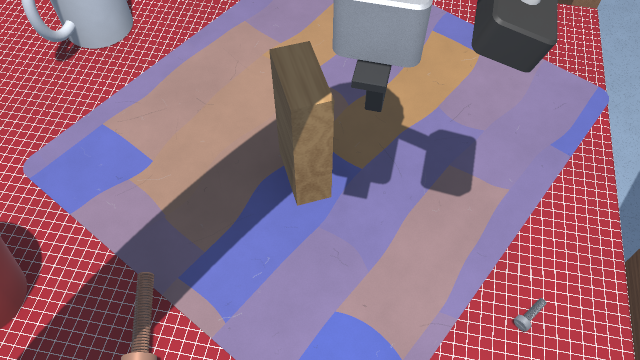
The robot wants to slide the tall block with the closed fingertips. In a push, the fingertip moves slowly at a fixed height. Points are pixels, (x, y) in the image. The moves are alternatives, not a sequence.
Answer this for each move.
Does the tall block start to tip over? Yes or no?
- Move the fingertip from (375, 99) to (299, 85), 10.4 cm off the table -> Yes
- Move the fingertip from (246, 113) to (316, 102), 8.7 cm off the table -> Yes
